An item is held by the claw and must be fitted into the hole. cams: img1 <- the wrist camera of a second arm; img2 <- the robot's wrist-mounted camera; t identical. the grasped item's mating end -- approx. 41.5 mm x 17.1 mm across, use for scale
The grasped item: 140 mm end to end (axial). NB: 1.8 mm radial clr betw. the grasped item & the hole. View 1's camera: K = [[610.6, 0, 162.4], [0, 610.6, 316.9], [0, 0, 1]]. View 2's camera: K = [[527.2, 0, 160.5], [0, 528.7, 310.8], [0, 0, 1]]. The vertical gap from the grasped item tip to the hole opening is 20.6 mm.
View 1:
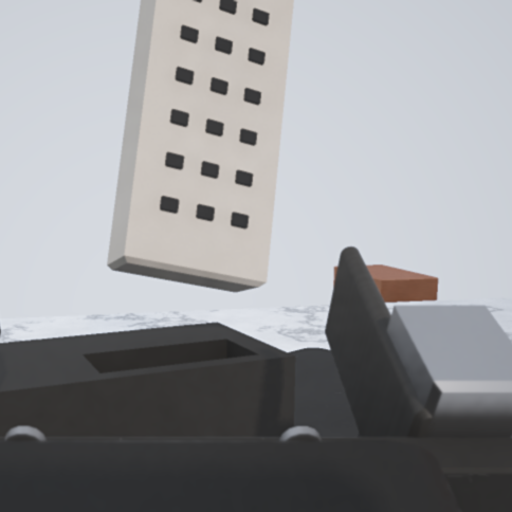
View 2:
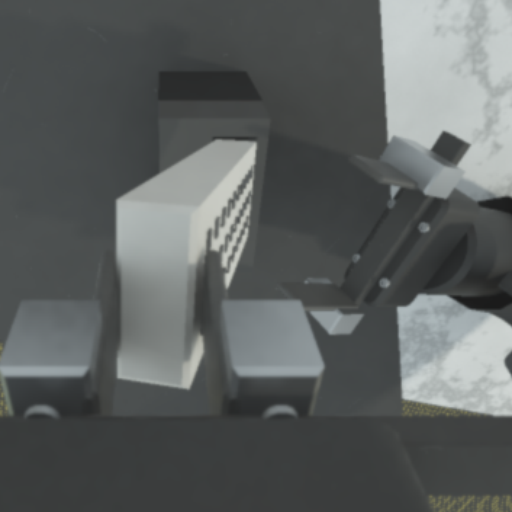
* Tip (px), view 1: (185, 278)
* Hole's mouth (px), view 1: (169, 354)
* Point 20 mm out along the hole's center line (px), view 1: (168, 283)
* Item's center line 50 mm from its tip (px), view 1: (204, 108)
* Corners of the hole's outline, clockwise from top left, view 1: (82, 354), (226, 338), (259, 354), (99, 373)
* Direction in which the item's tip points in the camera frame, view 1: [-0.11, 0.99, -0.12]
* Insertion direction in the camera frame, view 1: [0.02, 0.98, 0.19]
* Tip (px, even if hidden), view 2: (232, 188)
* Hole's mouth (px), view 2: (231, 182)
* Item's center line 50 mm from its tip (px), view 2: (216, 212)
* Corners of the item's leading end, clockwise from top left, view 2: (220, 142), (253, 144), (244, 232), (214, 229)
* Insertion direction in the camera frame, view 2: [0.00, -0.60, 0.80]
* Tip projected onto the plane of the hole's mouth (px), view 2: (228, 171)
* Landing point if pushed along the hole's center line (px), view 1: (186, 350)

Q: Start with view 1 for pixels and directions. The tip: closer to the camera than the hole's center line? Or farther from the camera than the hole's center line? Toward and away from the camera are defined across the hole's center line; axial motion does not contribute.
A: Farther

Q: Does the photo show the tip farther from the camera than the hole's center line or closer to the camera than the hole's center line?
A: Farther

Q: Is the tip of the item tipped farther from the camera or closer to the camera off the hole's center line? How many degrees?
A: Closer, 18 degrees

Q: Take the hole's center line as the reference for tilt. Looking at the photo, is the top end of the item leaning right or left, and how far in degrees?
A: Right, 7°

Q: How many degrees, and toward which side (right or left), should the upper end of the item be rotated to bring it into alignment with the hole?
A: 7° to the left

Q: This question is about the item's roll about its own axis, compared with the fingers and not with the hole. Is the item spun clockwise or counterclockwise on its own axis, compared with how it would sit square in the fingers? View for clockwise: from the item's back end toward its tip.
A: Clockwise

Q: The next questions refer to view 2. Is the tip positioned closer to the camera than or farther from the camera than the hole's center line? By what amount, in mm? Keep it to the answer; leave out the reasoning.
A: Closer, 6 mm

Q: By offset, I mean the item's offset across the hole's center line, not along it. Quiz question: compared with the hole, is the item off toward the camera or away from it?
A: Toward it
